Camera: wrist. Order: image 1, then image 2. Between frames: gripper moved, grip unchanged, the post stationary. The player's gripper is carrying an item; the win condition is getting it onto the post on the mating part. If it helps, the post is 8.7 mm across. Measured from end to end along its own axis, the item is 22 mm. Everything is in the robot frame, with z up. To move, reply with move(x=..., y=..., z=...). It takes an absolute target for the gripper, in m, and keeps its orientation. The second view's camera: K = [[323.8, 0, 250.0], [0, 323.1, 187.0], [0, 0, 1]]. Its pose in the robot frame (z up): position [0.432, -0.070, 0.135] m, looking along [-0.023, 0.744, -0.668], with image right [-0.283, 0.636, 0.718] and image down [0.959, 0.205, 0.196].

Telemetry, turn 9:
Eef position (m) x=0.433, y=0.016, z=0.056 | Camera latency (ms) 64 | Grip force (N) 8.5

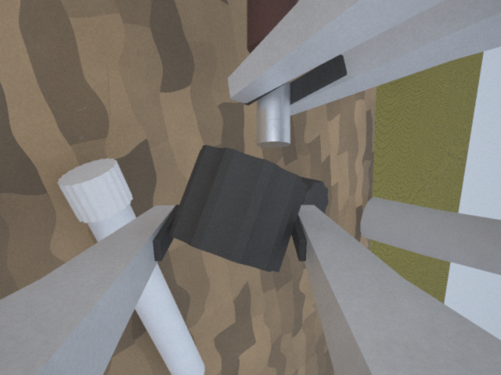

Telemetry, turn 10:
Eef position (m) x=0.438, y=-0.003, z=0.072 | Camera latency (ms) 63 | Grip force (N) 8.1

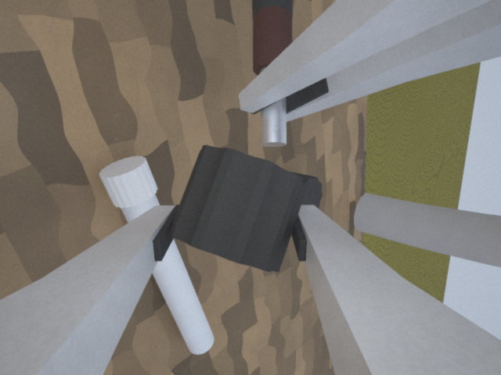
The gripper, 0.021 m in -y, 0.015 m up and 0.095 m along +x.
move(x=0.533, y=-0.024, z=0.087)
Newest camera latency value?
63 ms
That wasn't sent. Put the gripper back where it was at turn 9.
move(x=0.433, y=0.016, z=0.056)
